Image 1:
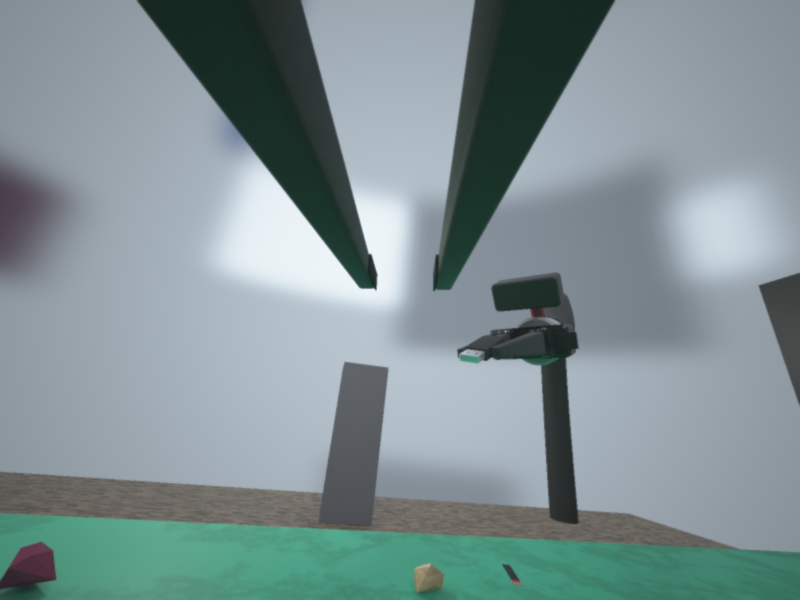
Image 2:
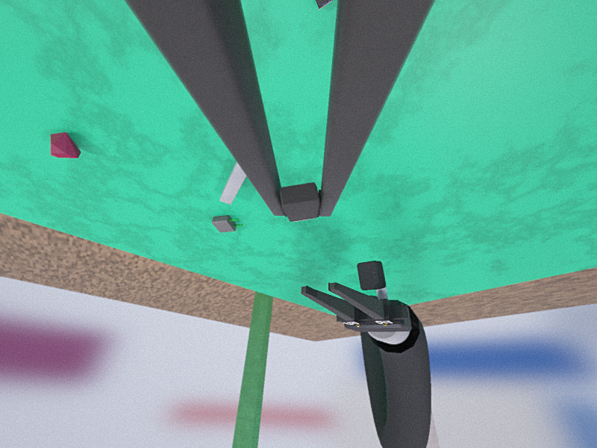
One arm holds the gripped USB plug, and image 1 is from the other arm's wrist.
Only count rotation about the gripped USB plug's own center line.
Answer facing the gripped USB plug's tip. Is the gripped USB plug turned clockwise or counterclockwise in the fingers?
clockwise
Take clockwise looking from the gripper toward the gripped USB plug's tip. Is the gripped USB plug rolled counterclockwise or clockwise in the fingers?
counterclockwise
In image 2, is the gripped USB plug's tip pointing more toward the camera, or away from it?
away
